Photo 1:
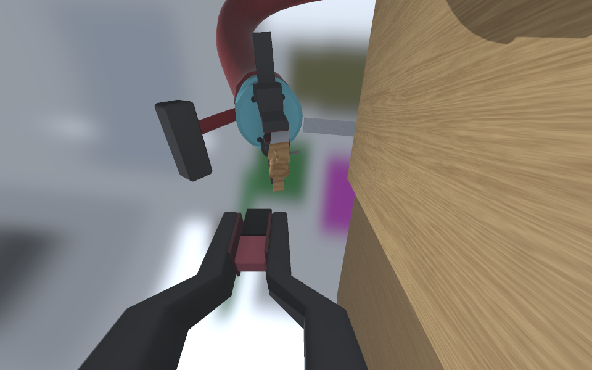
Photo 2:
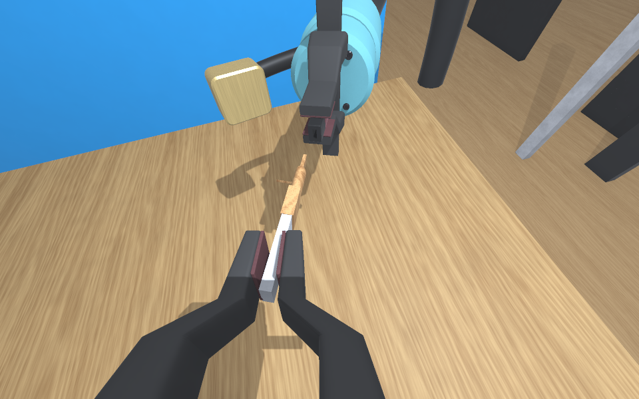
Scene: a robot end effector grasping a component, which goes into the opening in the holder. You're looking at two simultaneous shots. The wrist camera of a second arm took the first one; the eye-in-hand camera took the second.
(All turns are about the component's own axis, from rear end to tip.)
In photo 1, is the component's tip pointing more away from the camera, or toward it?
toward
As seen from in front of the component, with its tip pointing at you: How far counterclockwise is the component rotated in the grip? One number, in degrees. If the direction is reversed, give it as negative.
5
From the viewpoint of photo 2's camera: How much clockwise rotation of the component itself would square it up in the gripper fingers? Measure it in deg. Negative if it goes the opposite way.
-5
